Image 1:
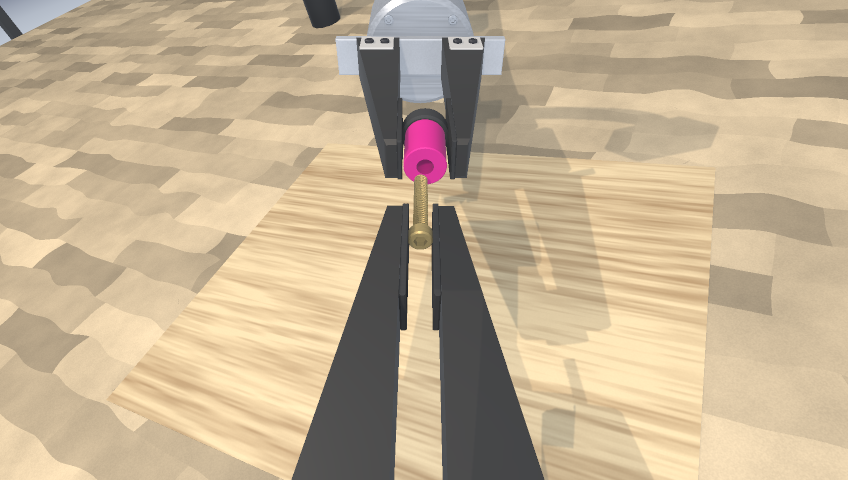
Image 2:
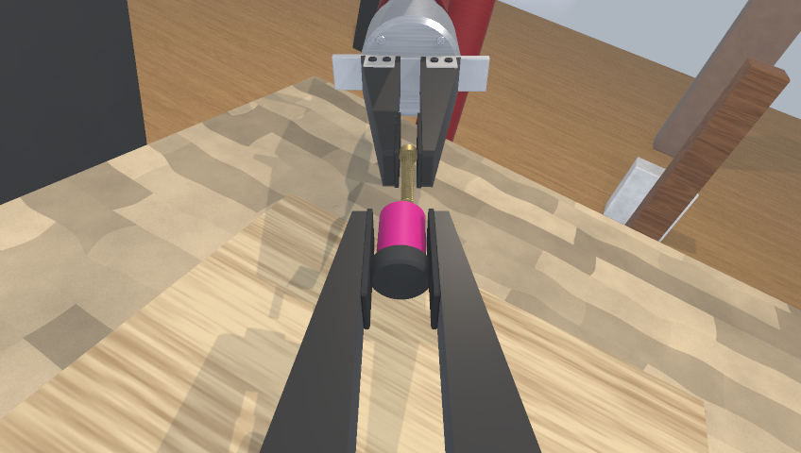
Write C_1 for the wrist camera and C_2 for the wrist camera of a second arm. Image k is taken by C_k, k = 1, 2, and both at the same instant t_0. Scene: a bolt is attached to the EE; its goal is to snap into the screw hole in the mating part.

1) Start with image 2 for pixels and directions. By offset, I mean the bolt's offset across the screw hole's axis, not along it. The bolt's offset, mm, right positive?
1.6 mm
